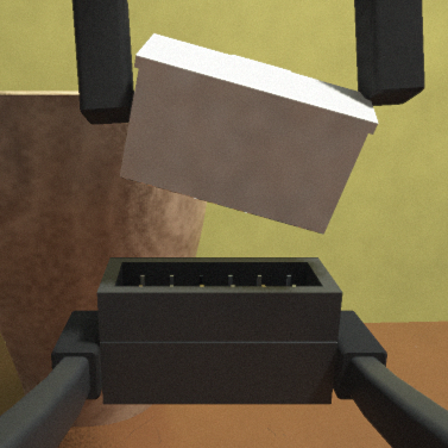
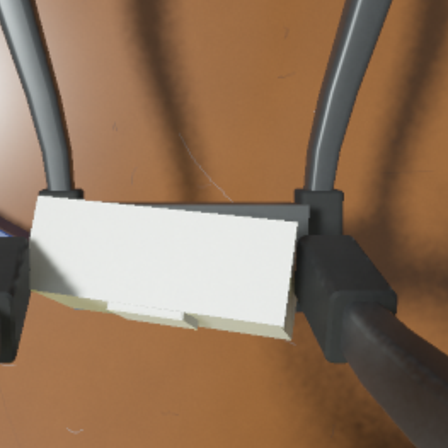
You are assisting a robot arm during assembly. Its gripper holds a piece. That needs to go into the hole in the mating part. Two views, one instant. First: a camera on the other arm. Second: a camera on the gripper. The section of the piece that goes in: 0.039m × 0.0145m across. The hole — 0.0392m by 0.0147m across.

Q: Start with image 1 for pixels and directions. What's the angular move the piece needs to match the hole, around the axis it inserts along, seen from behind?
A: 7 degrees counterclockwise

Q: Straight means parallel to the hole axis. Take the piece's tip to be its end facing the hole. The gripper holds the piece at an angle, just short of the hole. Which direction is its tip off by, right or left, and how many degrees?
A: Left, 14 degrees

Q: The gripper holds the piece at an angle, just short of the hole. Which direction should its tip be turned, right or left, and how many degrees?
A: Right, 14 degrees

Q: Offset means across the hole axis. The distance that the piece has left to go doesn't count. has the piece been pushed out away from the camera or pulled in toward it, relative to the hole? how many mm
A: pushed out away from the camera, 2.7 mm

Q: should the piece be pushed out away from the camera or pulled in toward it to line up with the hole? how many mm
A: pulled in toward the camera, 2.7 mm

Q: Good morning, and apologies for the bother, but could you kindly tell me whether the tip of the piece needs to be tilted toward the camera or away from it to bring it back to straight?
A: Toward

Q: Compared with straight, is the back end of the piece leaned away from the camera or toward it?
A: Toward the camera

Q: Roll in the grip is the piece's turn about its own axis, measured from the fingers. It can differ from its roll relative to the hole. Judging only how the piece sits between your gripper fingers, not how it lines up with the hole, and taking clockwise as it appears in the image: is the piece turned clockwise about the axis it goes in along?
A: Yes

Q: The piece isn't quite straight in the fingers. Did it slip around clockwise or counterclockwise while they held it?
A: It slipped around clockwise, 10 degrees.

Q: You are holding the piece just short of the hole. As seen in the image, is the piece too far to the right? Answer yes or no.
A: Yes

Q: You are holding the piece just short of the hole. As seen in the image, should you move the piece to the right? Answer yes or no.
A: No
